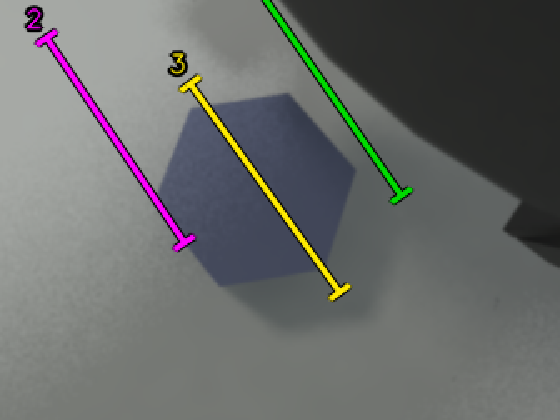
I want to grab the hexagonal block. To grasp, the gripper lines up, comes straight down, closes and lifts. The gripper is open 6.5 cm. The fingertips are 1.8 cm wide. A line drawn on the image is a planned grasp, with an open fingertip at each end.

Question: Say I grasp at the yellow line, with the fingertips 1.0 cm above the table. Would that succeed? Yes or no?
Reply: Yes
